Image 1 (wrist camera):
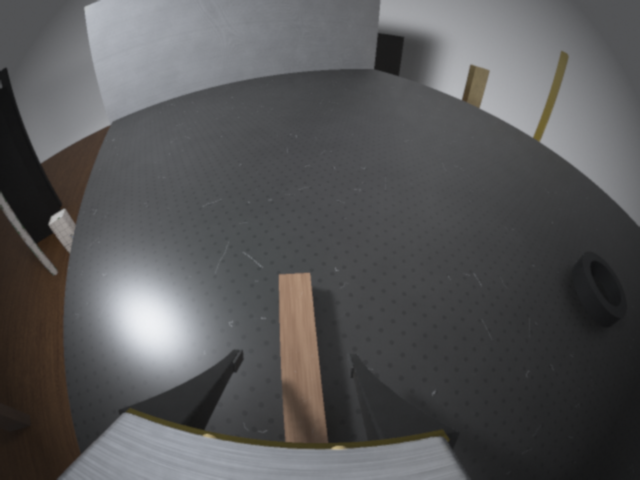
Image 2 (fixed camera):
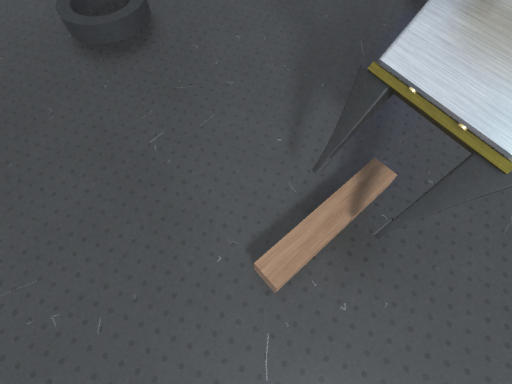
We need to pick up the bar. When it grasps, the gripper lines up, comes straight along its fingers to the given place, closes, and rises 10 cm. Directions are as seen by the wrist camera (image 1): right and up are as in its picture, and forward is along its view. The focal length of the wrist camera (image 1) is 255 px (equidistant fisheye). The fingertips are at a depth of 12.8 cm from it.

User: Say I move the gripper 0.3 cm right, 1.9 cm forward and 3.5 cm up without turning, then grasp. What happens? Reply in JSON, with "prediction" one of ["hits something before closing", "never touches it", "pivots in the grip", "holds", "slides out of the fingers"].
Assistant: {"prediction": "never touches it"}

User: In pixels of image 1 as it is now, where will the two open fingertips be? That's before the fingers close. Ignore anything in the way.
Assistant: (253, 288) and (349, 291)

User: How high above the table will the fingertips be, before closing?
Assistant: 5.2 cm
